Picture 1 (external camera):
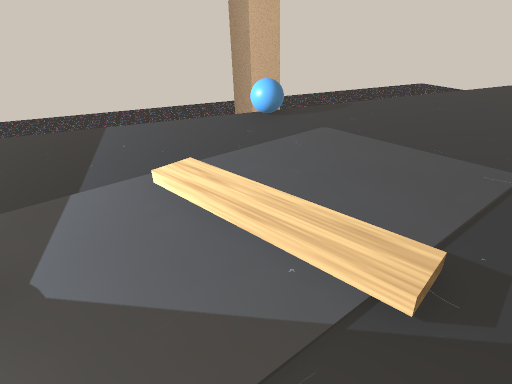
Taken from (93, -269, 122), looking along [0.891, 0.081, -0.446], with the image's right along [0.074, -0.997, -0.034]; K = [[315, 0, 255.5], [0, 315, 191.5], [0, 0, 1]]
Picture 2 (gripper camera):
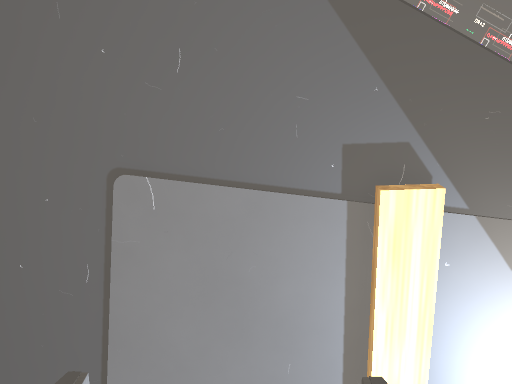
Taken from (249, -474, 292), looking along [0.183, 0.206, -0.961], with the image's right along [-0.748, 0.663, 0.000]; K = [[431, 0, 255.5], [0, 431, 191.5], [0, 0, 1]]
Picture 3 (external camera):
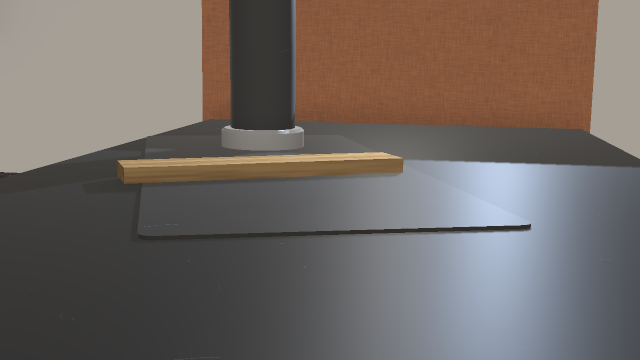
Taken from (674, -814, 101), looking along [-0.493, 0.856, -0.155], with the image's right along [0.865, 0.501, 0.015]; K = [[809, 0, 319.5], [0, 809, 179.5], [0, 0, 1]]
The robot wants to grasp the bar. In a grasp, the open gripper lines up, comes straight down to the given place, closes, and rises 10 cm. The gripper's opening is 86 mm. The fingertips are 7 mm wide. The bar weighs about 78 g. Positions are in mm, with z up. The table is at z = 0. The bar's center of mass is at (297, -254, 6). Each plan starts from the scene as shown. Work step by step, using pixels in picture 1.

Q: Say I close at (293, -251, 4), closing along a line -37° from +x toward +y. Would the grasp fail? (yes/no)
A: Open fingertips: (212, 239) and (290, 192)
Their height above the table: 4 mm
Way in: clear.
The fingers overlap it by 8 mm from their tips.
Width at the pads: 44 mm
Once gripped, the pads press on it head-on.
Weight: about 78 g
Center of mass: (260, 207), 2 mm horizontally from the middle of where it's gripped
The pads can hold that.
Answer: no

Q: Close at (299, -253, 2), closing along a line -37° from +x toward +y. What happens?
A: Open fingertips: (217, 237) and (292, 191)
Their height above the table: 2 mm
Way in: clear.
The fingers overlap it by 10 mm from their tips.
Width at the pads: 43 mm
Once gripped, the pads press on it head-on.
Weight: about 78 g
Center of mass: (260, 207), 2 mm horizontally from the middle of where it's gripped
The pads can hold that.
Answer: It's held firmly, and lifts cleanly.
